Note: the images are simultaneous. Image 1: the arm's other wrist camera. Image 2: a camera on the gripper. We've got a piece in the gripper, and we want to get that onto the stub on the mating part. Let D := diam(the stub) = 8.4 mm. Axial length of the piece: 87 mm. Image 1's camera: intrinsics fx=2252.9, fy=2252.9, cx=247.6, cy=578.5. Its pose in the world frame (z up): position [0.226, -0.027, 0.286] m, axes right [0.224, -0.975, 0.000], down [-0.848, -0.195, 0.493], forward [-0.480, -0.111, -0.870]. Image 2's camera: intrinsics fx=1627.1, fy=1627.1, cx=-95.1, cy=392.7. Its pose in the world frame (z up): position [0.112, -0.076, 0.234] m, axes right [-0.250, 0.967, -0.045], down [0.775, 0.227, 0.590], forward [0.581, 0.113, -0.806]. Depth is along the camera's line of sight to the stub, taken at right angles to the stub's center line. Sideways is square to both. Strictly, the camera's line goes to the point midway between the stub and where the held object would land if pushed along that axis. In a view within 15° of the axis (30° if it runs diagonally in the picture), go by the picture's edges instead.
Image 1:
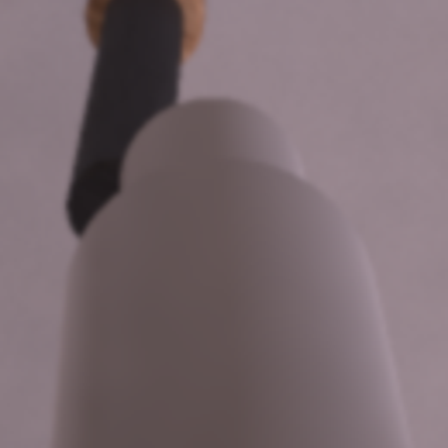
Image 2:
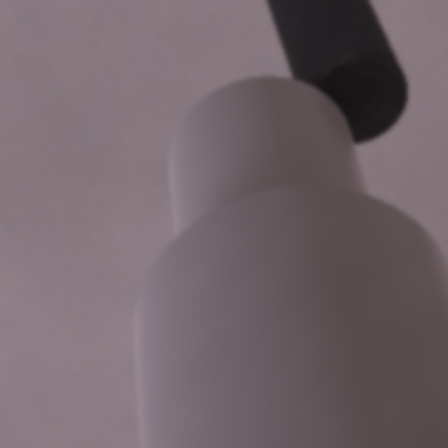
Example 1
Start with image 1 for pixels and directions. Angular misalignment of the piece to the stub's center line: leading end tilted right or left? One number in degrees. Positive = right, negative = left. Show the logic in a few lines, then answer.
Leading end at x=212, y=185
30 mm back along its center line: x=222, y=339
If it were straight, that would be at x=206, y=337
The difference has a component of 16.3 px right
At about 14.86 px/mm, that's 16.3 / 14.86 = 1.1 mm
Its back end leans asin(1.1 / 30) = 2° that way, so its leading end points left
Answer: -2
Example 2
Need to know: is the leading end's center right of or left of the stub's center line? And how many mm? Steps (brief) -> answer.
Leading end at x=212, y=185, stub at x=116, y=210
Gap along the axis ≈ 3.8 mm
Pushed straight on, it lands at x=213, y=169
Its miss has a component of 91.9 px right
Scale that way ≈ 12.41 px/mm
Offset = 91.9 / 12.41 = 7.4 mm
Answer: right, 7.4 mm
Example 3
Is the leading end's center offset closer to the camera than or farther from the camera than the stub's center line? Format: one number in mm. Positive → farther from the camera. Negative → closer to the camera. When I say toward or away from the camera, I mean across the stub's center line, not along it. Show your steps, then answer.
Image 1: leading end at x=212, y=185, stub at x=116, y=210
Image 2: leading end at x=259, y=157, stub at x=357, y=101
Let g be the gap along the axis, d the offset away from image 1's camera, and s the offset to the right in image 1
s ≈ 7.4 mm
In image 1 it looks -3.1 mm out along the axis: 0.35 g + 0.94 d - 0.05 s = -3.1
In image 2 it looks 1.1 mm out along the axis: 0.48 g - 0.71 d - 0.51 s = 1.1
Solving: g = 3.8 mm, d = -4.3 mm
Answer: -4.3
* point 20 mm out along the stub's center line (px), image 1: x=103, y=306
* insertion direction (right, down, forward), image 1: [0.00, -0.49, 0.87]
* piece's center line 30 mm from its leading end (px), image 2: x=303, y=371
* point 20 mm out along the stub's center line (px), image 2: x=407, y=227
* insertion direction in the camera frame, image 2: [0.04, -0.59, 0.81]
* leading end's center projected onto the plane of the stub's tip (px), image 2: x=253, y=136
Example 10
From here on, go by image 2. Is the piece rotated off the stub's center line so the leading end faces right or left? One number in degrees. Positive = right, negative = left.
+2
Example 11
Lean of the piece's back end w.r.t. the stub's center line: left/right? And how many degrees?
left, 2°
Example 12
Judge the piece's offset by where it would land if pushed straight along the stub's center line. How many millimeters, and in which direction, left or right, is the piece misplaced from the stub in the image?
8.6 mm, left
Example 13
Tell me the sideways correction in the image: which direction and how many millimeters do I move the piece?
Right, 8.6 mm
